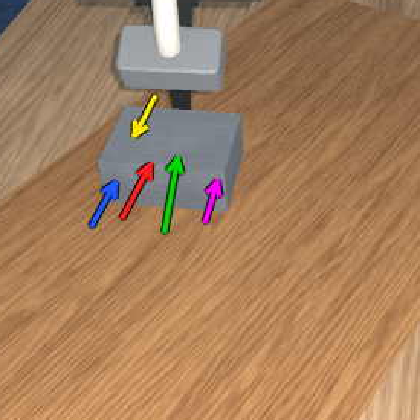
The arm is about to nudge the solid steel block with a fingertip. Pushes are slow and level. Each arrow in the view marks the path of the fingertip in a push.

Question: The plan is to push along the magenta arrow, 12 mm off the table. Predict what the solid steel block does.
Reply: It slides, and turns counterclockwise by about 15° (seen from above).
